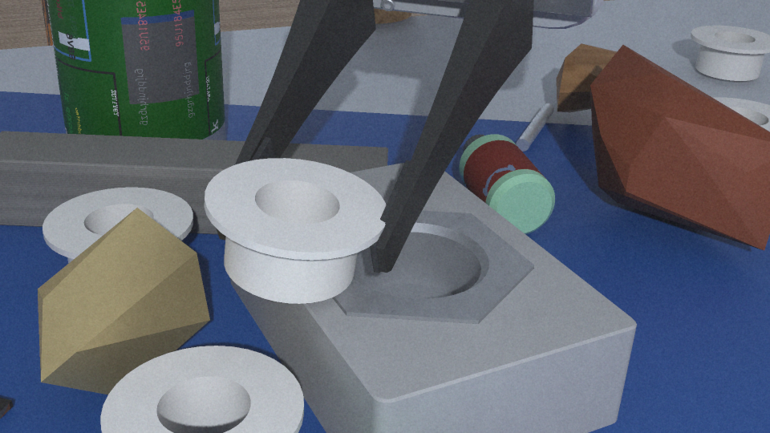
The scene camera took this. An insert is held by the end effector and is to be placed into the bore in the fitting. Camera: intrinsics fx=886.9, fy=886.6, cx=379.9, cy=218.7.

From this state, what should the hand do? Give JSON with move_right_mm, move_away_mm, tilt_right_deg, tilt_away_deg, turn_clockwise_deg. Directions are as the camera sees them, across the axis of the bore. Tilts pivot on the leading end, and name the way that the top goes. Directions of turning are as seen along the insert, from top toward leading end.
{"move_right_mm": 31.6, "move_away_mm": 8.3, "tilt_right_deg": -7, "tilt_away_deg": 2, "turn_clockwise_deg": 0}
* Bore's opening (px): (415, 257)
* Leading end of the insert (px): (289, 264)
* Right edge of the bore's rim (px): (481, 259)
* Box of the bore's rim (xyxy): [349, 225, 481, 294]
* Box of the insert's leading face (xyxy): [224, 229, 353, 303]
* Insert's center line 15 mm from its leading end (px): (296, 212)
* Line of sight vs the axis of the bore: 59°
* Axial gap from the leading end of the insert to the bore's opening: 2 mm
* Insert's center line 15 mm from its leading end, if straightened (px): (288, 210)
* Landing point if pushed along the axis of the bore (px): (289, 271)
